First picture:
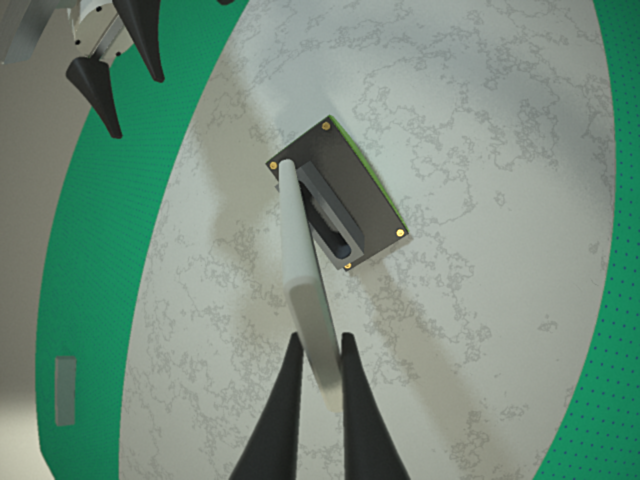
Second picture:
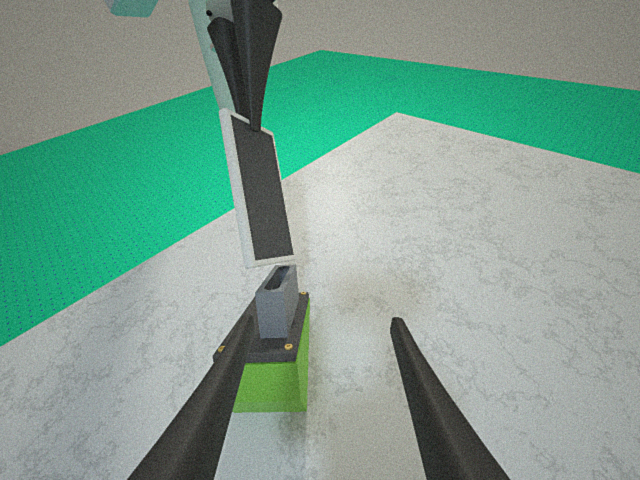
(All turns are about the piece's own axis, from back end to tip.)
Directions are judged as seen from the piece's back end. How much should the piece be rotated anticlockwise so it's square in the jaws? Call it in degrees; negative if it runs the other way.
-12.5
